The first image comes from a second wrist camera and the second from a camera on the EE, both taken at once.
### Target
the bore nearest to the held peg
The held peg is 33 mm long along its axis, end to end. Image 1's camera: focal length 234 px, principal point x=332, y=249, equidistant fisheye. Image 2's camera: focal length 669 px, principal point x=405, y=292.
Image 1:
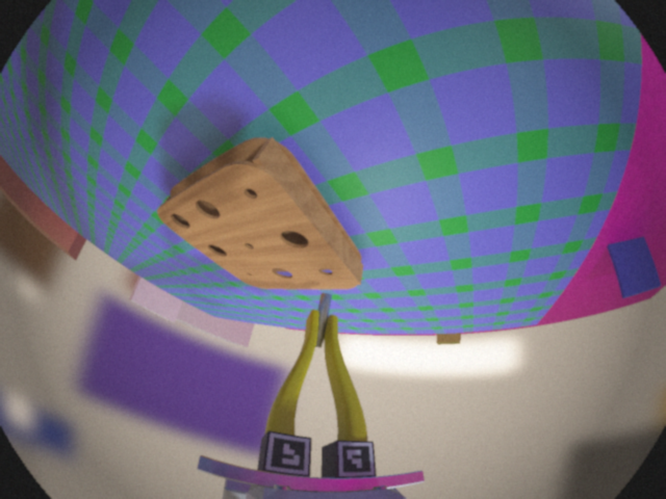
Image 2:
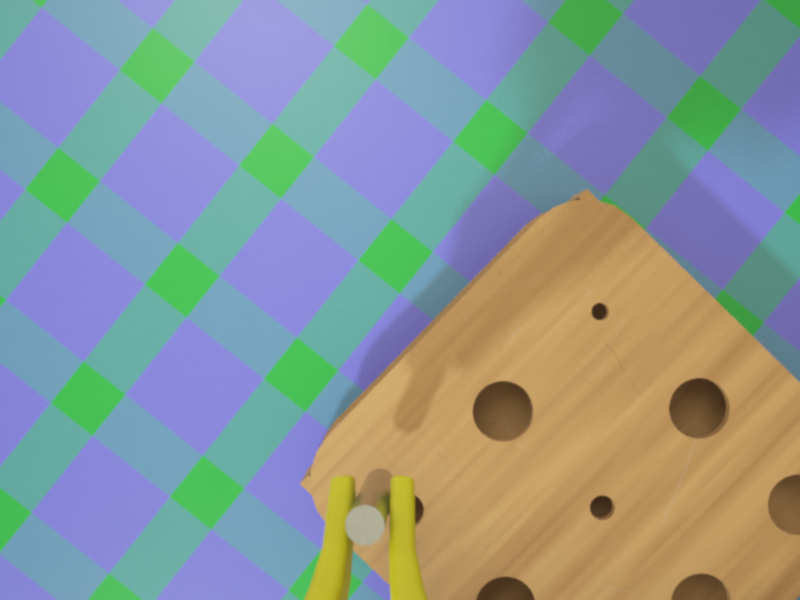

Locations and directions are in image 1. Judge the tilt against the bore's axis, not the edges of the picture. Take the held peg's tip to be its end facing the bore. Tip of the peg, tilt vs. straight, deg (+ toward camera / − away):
5°
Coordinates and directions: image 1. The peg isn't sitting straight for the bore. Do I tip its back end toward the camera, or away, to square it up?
Toward
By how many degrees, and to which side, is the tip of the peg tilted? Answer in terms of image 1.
2° to the left
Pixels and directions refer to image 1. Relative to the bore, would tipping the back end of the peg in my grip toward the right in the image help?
No
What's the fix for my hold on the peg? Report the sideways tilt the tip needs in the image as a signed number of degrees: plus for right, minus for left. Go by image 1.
2°
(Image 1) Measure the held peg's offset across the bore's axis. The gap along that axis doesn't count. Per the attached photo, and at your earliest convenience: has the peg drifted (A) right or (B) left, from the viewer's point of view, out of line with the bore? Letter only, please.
A
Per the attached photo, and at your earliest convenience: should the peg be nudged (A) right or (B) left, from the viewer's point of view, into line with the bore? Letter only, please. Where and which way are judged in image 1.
B
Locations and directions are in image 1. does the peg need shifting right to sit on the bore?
no
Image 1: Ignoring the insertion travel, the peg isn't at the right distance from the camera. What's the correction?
Bring it closer to the camera.
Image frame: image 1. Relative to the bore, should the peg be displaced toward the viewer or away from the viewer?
Toward the viewer
